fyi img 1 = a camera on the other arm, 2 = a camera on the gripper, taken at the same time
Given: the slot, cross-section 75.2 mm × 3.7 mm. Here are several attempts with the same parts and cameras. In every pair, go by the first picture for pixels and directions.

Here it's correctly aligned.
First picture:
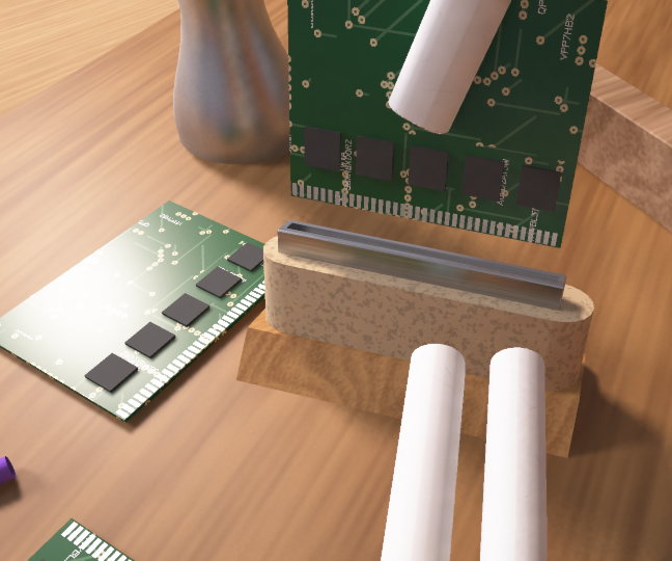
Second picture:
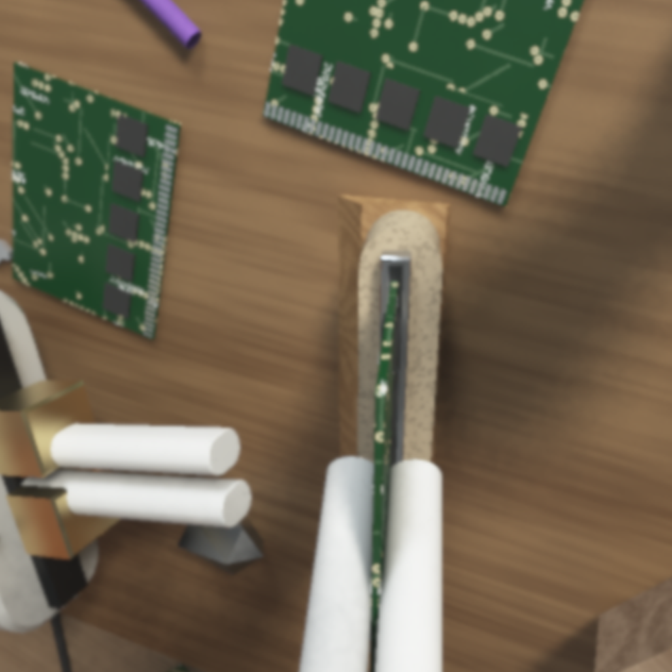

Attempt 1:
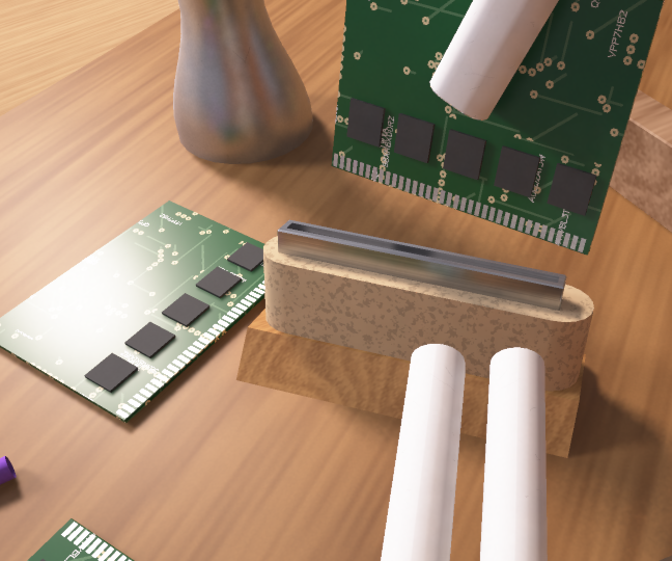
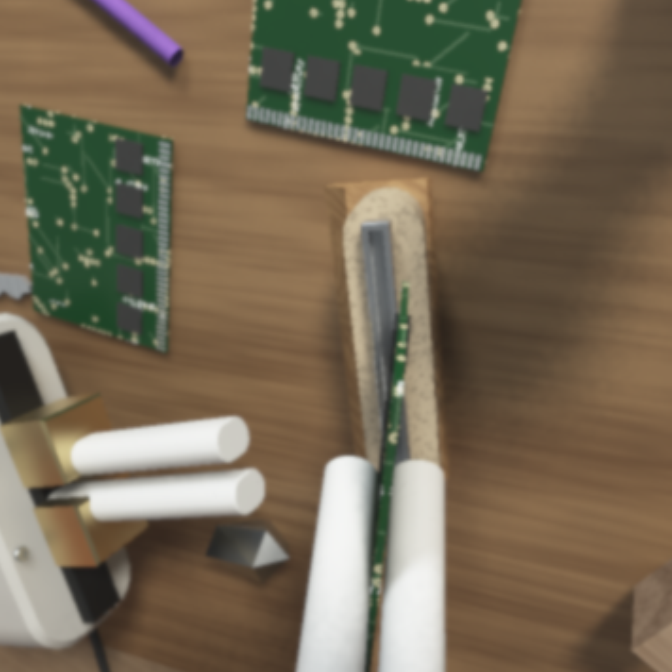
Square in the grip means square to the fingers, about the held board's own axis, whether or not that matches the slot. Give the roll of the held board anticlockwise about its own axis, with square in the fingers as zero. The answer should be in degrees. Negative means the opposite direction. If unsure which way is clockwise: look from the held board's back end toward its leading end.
-4
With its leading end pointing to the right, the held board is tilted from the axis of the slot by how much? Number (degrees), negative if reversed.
-4
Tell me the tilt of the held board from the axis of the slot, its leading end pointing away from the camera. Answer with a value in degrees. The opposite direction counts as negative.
0
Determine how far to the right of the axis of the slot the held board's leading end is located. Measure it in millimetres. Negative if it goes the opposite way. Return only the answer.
7.7
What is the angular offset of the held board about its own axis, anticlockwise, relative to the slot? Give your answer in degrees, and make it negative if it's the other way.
-11
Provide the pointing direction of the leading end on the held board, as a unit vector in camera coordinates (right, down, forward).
[-0.18, 0.85, 0.49]

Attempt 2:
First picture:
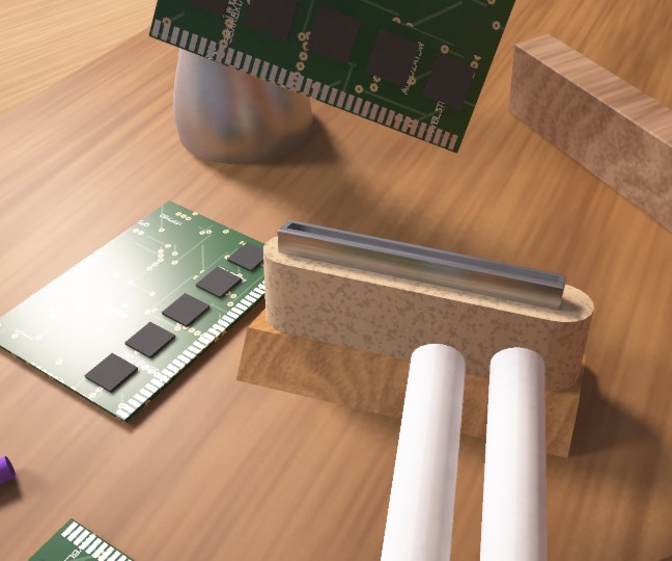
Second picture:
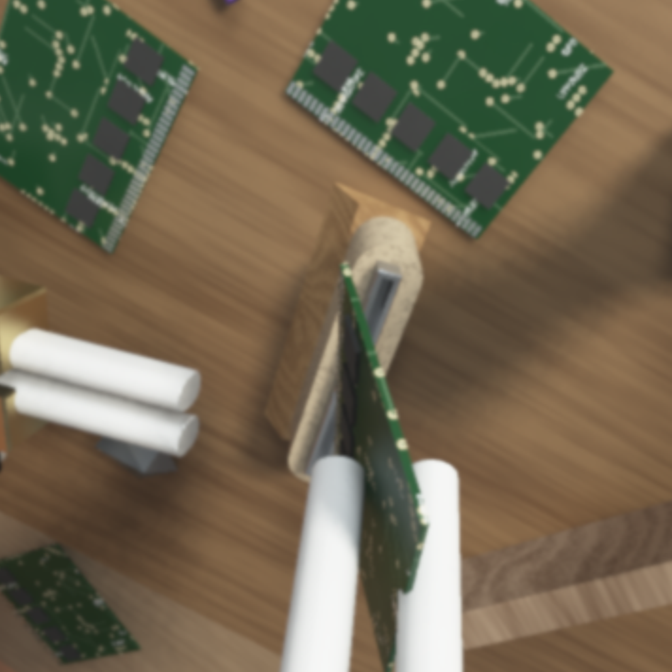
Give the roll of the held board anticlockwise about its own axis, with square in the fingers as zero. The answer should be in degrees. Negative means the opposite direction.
-4
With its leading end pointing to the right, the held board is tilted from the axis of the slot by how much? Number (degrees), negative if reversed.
-17
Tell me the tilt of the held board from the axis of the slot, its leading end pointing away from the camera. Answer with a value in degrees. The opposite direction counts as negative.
-12
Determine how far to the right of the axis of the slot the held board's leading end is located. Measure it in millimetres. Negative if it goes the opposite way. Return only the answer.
-28.4
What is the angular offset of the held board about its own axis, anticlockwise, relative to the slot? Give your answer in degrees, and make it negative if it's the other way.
17
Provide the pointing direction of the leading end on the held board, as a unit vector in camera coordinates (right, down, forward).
[-0.36, 0.90, 0.26]

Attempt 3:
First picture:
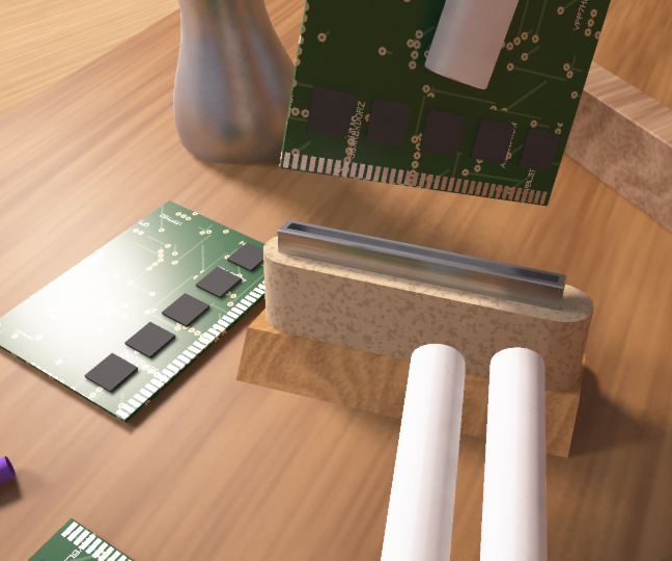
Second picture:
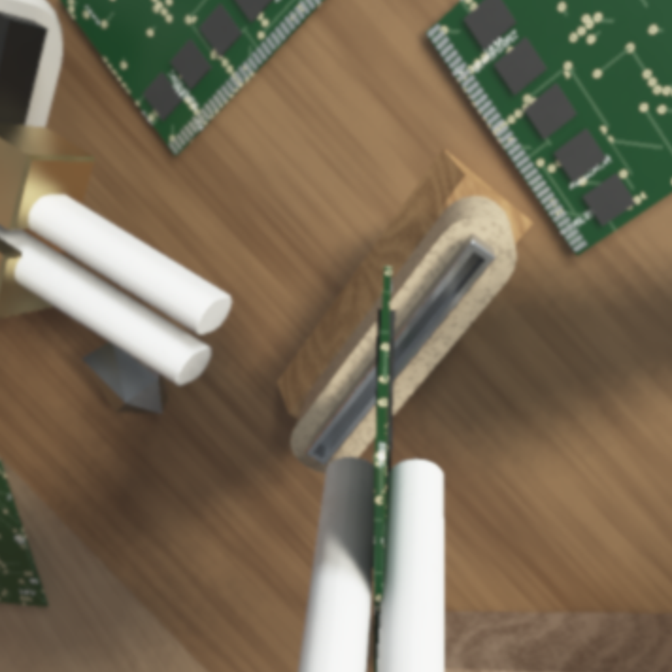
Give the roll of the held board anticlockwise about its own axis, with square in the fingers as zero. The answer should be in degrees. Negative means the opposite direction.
0
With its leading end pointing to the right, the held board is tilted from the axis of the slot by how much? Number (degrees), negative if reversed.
-9
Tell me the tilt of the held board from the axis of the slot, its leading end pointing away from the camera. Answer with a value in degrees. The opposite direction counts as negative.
-7
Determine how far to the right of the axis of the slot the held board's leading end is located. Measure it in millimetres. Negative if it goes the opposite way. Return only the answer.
-0.2
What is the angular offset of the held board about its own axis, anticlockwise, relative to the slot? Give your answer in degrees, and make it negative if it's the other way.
34
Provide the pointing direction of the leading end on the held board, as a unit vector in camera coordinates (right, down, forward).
[-0.25, 0.90, 0.37]
